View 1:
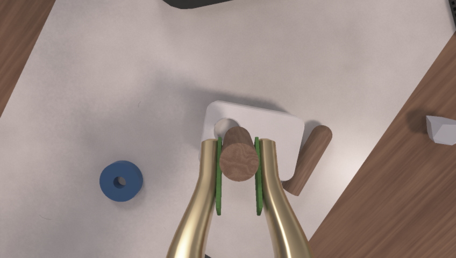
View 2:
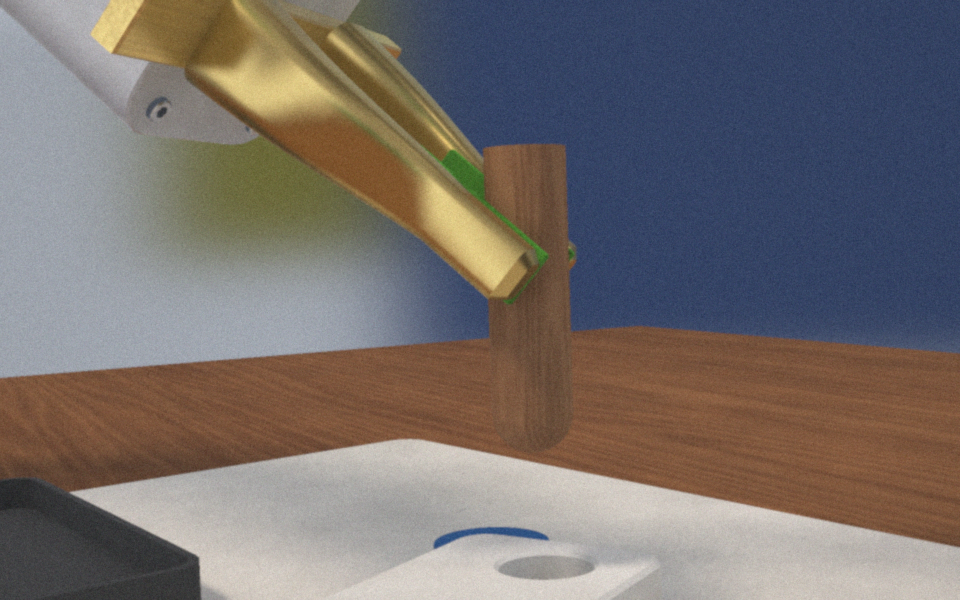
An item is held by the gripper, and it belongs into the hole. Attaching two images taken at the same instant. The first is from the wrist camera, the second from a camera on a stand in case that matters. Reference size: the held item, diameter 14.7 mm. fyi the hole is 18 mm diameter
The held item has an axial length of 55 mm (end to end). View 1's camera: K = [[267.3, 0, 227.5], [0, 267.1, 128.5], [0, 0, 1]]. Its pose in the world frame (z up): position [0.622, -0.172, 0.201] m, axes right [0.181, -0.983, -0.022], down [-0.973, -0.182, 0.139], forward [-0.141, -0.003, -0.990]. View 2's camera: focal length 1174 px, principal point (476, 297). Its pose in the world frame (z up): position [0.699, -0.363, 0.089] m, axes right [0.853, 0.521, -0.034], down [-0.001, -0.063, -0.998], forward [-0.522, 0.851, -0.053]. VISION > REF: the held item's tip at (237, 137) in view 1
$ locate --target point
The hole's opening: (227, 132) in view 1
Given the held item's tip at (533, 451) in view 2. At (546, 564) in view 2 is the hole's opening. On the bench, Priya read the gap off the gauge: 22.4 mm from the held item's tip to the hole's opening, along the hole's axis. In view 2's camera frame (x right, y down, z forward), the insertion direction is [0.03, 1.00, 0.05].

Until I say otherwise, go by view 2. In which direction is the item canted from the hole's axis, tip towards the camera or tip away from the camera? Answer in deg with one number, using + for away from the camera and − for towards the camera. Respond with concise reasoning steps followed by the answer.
If it were straight, the item would be seen about 79° from end-on
It's seen about 79° from end-on
Its rear end leans 79 - 79 = 0°
Final answer: 0
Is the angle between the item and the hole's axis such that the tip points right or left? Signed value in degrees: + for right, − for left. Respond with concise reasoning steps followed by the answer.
Tip at (533, 451)
50 mm back along its center line: (525, 173)
If it were straight, that would be at (525, 173)
The difference has a component of 0.0 px right
At about 5.61 px/mm, that's 0.0 / 5.61 = 0.0 mm
Its rear end leans asin(0.0 / 50) = 0° that way
Final answer: 0
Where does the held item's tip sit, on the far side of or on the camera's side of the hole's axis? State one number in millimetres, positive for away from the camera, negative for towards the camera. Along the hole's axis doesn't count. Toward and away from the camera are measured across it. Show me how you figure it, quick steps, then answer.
Tip at (533, 451), hole at (546, 564)
Gap along the axis ≈ 22.4 mm
Pushed straight in, it lands at (537, 574)
Its miss has a component of 9.5 px towards the camera
Scale that way ≈ 1.55 px/mm
Offset = 9.5 / 1.55 = 6.1 mm
Final answer: -6.1
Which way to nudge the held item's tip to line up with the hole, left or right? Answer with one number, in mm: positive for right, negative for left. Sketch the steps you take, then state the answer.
Tip at (533, 451), hole at (546, 564)
Gap along the axis ≈ 22.4 mm
Pushed straight in, it lands at (537, 574)
Its miss has a component of 8.7 px left
Scale that way ≈ 5.44 px/mm
Offset = 8.7 / 5.44 = 1.6 mm
Final answer: 1.6
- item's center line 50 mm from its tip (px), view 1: (238, 159)
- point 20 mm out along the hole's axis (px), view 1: (226, 137)
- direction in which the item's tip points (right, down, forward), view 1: [0.02, -0.14, 0.99]
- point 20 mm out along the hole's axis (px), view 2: (542, 458)
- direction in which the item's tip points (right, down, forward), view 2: [0.03, 1.00, 0.05]
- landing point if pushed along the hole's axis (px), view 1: (236, 131)
